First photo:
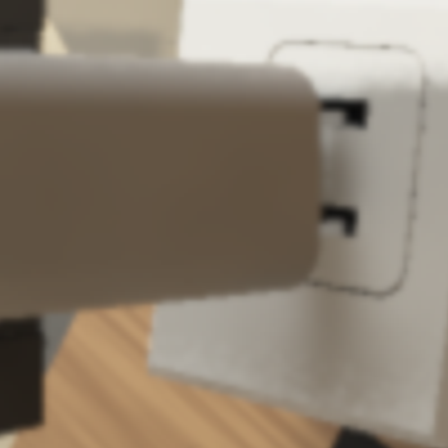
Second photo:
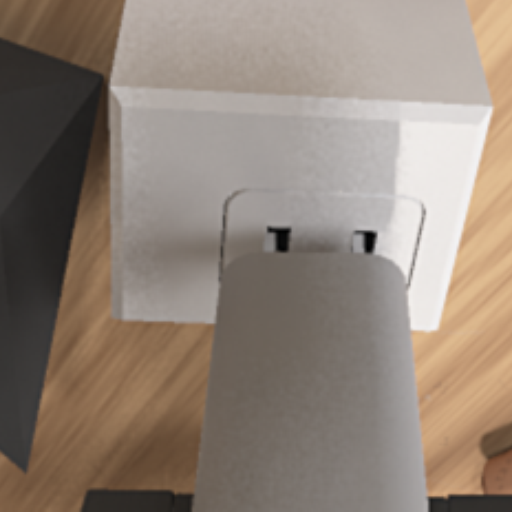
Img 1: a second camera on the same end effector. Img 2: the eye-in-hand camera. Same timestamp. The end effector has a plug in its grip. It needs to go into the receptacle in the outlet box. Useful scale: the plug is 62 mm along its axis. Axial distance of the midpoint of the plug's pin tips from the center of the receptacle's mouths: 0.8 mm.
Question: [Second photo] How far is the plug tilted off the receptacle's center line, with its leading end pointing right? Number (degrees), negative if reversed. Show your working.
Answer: Leading end at [313, 248]
30 mm back along its center line: [311, 417]
If it were straight, that would be at [321, 435]
The difference has a component of 9.0 px left
At about 8.16 px/mm, that's 9.0 / 8.16 = 1.1 mm
Its back end leans asin(1.1 / 30) = 2° that way, so its leading end points right
=> +2
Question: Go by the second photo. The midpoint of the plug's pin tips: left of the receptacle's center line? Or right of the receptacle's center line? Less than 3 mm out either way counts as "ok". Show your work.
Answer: Leading end at [313, 248], receptacle at [319, 248]
Gap along the axis ≈ 0.8 mm
Pushed straight in, it lands at [313, 244]
Its miss has a component of 6.3 px left
Scale that way ≈ 6.79 px/mm
Offset = 6.3 / 6.79 = 0.9 mm
=> ok
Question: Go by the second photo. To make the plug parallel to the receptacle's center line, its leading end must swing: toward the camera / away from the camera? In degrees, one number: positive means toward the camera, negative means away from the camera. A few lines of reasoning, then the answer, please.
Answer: Leading end at [313, 248]
30 mm back along its center line: [311, 417]
If it were straight, that would be at [321, 435]
The difference has a component of 17.6 px toward the camera
At about 4.87 px/mm, that's 17.6 / 4.87 = 3.6 mm
Its back end leans asin(3.6 / 30) = 7° that way, so its leading end points away from the camera
=> +7
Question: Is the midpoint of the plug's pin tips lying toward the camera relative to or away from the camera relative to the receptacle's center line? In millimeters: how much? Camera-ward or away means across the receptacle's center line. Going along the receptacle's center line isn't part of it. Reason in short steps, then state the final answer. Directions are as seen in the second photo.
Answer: The second photo: leading end at [313, 248], receptacle at [319, 248]
The first photo: leading end at [324, 173], receptacle at [334, 165]
Let g be the gap along the axis, d the offset away from the second photo's camera, and s the offset to the right in the second photo
s ≈ -0.9 mm
In the second photo it looks 0.0 mm out along the axis: 0.75 g + 0.67 d = 0.0
In the first photo it looks 1.1 mm out along the axis: 0.56 g - 0.83 d + 0.06 s = 1.1
Solving: g = 0.8 mm, d = -0.9 mm
=> 0.9 mm toward
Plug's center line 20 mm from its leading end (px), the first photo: [204, 176]
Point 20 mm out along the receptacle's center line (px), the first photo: [231, 160]
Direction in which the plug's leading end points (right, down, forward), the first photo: [0.82, 0.00, 0.57]
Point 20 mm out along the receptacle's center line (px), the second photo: [325, 365]
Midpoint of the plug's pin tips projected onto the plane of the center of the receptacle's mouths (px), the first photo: [327, 173]
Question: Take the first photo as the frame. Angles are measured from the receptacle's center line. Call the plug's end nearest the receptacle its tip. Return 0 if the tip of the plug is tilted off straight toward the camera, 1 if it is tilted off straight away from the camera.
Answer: 0
